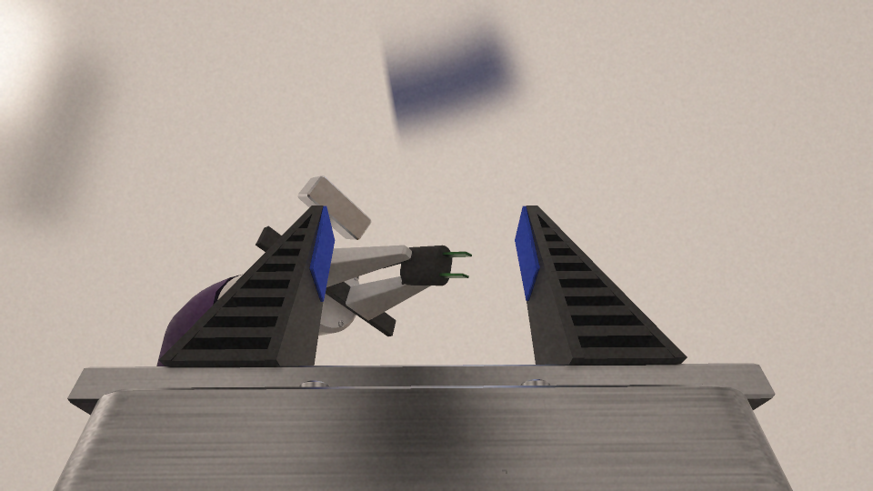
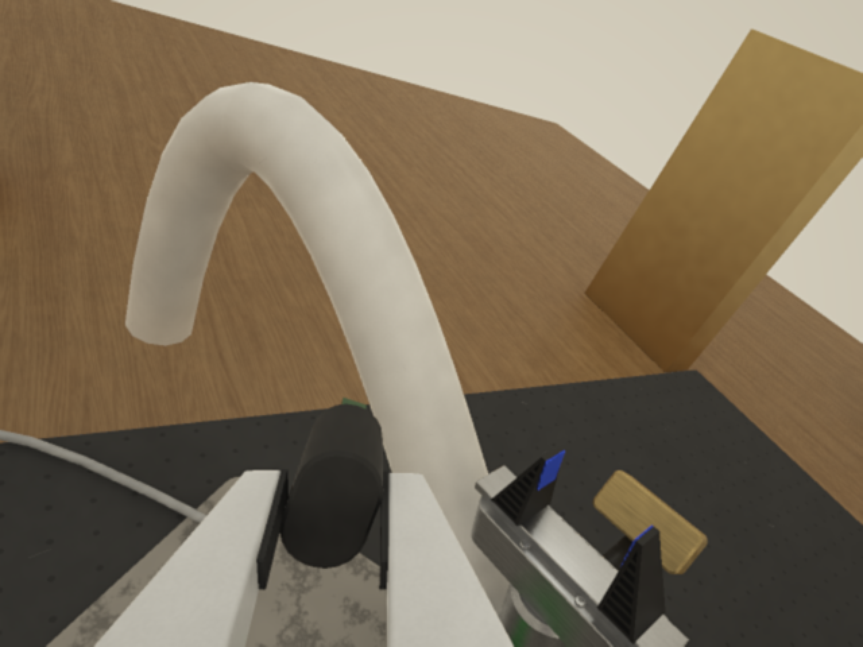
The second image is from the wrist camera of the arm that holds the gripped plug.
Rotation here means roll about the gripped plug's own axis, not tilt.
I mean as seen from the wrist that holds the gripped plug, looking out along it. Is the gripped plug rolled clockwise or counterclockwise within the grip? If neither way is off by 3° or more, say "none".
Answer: clockwise

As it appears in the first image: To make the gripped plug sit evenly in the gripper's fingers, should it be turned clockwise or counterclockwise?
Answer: clockwise

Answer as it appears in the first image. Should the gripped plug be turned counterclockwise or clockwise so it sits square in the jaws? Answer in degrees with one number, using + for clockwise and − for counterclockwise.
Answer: 18
